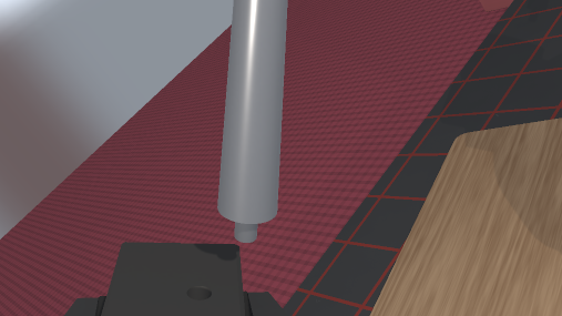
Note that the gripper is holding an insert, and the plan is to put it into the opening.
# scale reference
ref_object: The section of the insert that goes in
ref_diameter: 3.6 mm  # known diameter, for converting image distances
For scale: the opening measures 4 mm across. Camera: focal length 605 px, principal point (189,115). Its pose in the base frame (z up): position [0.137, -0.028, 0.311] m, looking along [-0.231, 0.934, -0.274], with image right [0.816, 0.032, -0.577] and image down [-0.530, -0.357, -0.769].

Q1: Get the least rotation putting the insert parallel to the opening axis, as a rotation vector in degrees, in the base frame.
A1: [-3, -1, 2]
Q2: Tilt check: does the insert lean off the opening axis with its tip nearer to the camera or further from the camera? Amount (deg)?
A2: Further, 3°
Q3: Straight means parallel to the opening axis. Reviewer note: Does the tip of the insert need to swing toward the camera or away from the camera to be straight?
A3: The tip needs to swing 3° toward the camera.
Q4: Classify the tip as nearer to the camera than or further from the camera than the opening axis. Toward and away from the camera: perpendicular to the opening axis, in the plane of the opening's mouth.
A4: Further
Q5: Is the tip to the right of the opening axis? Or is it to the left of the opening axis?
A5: Right
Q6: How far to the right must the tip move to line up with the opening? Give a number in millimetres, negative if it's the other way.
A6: -7.1
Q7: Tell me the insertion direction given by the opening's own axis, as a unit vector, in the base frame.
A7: [-0.58, -0.07, -0.81]
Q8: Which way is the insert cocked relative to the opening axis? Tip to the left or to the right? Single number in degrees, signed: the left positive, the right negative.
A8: 1
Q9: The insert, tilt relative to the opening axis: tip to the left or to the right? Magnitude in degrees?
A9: Left, 1°
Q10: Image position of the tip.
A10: (245,237)
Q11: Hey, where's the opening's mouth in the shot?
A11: (199,292)
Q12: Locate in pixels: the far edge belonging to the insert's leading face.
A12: (245,231)
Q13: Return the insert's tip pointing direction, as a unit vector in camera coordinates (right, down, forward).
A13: [-0.02, 0.94, 0.35]
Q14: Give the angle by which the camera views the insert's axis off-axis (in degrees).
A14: 58°
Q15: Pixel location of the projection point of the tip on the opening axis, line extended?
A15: (199,246)
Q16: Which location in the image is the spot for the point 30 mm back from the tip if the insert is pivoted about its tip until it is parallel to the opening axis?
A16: (251,51)
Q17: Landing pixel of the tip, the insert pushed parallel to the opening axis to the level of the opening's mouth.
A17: (243,282)
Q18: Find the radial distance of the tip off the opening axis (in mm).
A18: 7.9 mm
